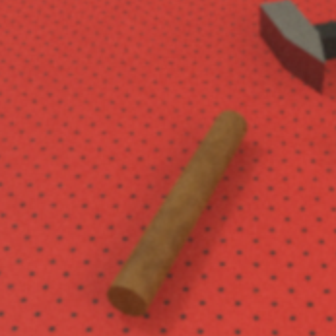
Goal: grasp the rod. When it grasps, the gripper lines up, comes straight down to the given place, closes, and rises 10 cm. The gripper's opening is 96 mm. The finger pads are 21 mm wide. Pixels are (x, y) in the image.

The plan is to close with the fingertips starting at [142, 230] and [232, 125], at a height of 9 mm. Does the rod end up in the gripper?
No.
